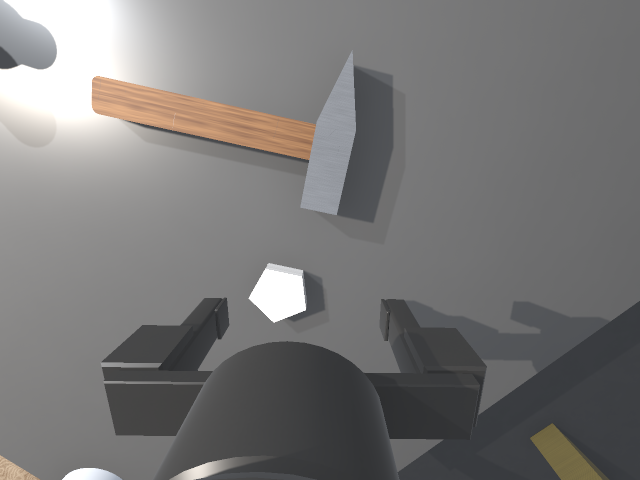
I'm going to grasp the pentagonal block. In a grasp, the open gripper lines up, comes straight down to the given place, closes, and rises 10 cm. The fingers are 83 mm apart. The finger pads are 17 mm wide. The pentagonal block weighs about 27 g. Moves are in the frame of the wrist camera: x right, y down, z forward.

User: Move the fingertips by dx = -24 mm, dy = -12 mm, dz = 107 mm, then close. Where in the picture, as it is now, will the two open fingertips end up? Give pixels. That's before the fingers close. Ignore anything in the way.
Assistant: [239, 269] and [329, 269]

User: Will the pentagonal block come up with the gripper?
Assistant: Yes
